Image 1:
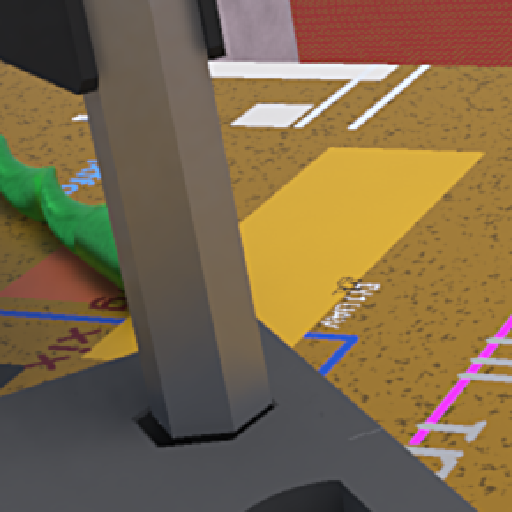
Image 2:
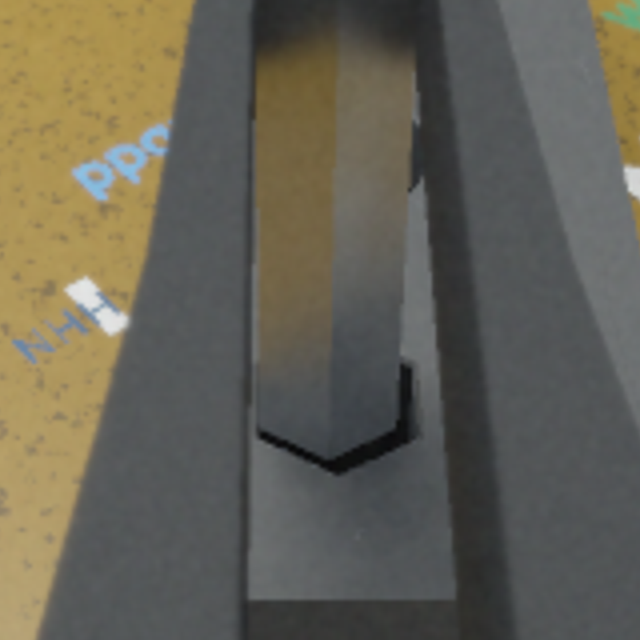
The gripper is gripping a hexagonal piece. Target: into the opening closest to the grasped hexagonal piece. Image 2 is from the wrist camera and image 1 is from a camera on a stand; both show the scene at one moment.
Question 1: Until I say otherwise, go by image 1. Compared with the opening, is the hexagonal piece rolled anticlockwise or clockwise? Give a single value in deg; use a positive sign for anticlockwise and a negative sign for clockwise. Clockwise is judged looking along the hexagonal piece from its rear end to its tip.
0

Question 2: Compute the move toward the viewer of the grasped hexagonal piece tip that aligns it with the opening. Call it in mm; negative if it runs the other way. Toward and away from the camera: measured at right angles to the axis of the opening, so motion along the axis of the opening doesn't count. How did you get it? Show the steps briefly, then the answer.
Image 1: tip at (212, 408), opening at (204, 411)
Image 2: tip at (327, 397), opening at (337, 399)
Let g be the gap along the axis, d the offset away from image 1's camera, and s the offset to the right in image 1
s ≈ 0.9 mm
In image 1 it looks 0.2 mm out along the axis: 0.89 g + 0.45 d = 0.2
In image 2 it looks 0.1 mm out along the axis: 0.65 g - 0.74 d + 0.17 s = 0.1
Solving: g = 0.1 mm, d = 0.2 mm
Answer: 0.2

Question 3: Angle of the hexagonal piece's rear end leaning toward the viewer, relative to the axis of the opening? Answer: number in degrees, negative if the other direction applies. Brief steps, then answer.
If it were straight, the hexagonal piece would be seen about 63° from end-on
It's seen about 63° from end-on
Its rear end leans 63 - 63 = 0°
Answer: 0
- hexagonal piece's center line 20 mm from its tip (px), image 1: (181, 254)
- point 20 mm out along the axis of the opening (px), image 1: (173, 258)
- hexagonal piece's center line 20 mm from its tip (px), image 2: (330, 239)
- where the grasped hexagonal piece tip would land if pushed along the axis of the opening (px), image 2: (326, 398)
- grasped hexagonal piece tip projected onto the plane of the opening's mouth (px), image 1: (212, 409)

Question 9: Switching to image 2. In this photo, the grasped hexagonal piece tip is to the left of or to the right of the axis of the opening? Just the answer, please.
left

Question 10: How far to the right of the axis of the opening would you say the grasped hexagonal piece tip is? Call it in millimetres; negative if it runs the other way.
-0.9
